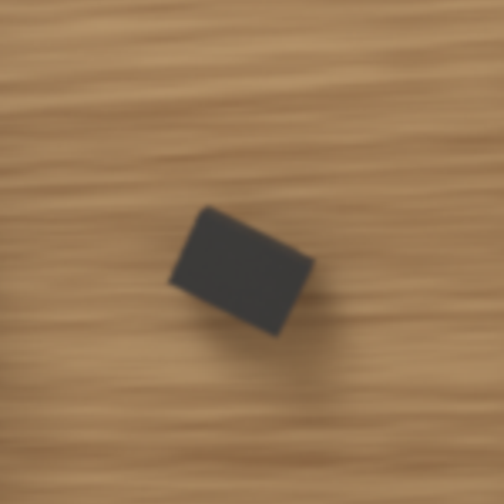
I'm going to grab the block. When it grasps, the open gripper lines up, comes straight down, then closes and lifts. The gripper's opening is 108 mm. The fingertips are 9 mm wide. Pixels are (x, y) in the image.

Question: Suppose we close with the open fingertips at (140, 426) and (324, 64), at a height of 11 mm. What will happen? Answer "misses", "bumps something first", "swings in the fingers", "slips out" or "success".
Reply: success
